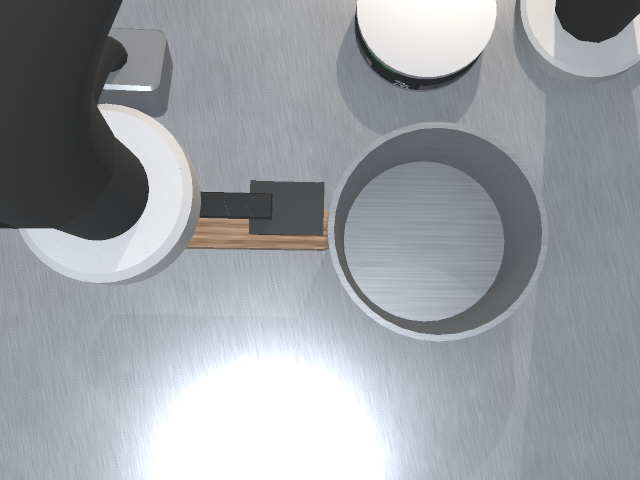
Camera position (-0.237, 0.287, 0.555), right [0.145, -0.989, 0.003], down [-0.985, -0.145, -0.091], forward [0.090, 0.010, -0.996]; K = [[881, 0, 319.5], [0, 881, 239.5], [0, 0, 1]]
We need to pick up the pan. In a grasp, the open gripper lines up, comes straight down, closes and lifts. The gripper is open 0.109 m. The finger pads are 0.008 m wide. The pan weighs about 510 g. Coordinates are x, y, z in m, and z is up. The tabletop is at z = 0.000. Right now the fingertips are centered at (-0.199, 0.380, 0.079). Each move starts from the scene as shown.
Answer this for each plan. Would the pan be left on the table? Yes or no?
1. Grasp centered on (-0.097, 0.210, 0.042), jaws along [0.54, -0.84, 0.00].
Yes
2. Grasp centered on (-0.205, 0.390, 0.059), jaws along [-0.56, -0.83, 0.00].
Yes
